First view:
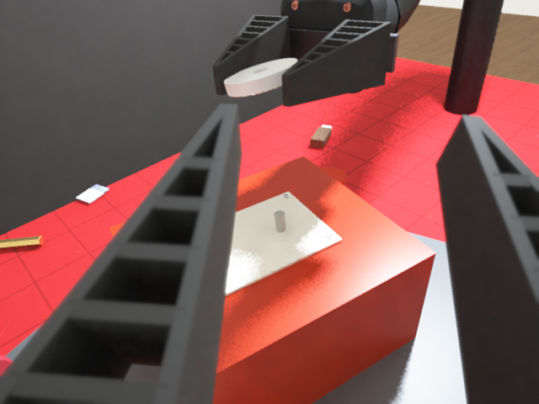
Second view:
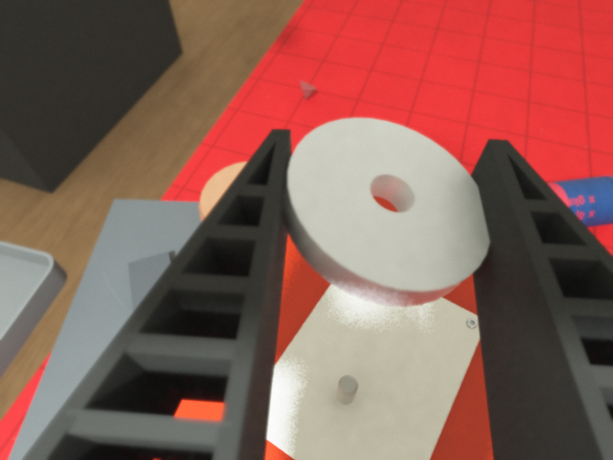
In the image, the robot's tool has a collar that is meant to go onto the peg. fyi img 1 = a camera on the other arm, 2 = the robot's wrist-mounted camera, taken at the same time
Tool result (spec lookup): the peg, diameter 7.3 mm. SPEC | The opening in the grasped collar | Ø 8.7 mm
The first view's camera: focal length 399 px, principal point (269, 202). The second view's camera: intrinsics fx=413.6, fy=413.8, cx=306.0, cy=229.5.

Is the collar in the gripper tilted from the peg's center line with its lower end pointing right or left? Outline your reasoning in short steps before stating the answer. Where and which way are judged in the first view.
Lower end at (263, 83)
10 mm back along its center line: (258, 63)
If it were straight, that would be at (262, 63)
The difference has a component of 3.9 px left
At about 2.0 px/mm, that's 3.9 / 2.0 = 2.0 mm
Its tail end leans asin(2.0 / 10) = 12° that way, so its lower end points right
Final answer: right
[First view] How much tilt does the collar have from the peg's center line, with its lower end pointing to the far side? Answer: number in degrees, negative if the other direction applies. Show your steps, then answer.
Lower end at (263, 83)
10 mm back along its center line: (258, 63)
If it were straight, that would be at (262, 63)
The difference has a component of 0.9 px to the far side
At about 0.64 px/mm, that's 0.9 / 0.64 = 1.4 mm
Its tail end leans asin(1.4 / 10) = 8° that way, so its lower end points to the near side
Final answer: -8
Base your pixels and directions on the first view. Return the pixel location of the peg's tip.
(279, 212)
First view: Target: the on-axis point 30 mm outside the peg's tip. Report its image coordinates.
(276, 174)
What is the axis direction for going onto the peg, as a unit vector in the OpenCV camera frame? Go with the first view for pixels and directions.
[0.08, 0.80, 0.60]
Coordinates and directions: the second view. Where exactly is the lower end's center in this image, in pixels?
(378, 213)
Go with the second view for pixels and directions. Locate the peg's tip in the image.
(348, 384)
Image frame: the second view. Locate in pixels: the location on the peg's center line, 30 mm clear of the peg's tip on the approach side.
(356, 356)
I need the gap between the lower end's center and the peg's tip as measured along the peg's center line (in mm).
90.7 mm
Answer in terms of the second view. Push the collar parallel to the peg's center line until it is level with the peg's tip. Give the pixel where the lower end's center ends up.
(344, 363)
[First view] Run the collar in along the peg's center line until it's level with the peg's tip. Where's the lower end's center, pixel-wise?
(275, 219)
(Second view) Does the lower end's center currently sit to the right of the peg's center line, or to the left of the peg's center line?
left
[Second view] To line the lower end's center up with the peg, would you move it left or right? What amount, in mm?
right, 3.1 mm
